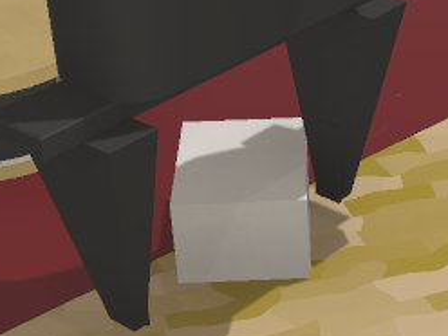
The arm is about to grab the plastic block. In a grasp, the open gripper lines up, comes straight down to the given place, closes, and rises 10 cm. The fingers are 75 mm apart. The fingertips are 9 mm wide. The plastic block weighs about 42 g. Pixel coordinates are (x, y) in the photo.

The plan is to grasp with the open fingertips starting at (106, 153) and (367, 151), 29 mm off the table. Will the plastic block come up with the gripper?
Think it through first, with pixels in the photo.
Way in: clear.
Between the pads: nothing. They close 4 mm short of it.
Answer: No.
